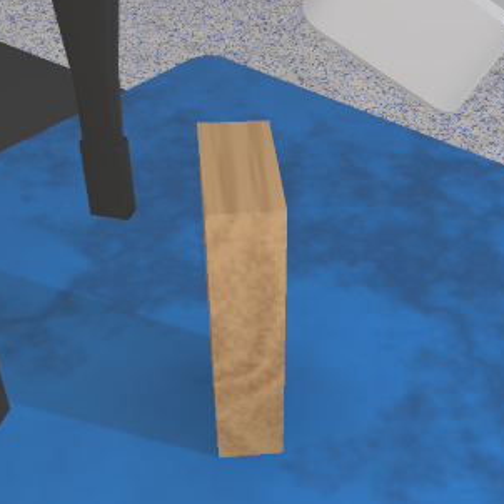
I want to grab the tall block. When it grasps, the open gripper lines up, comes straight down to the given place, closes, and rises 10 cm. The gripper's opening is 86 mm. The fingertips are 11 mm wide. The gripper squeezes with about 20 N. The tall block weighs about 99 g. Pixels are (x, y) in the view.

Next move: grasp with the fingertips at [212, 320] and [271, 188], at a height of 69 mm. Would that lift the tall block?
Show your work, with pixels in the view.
Way in: a finger hits the tall block at [204, 216].
Answer: No.
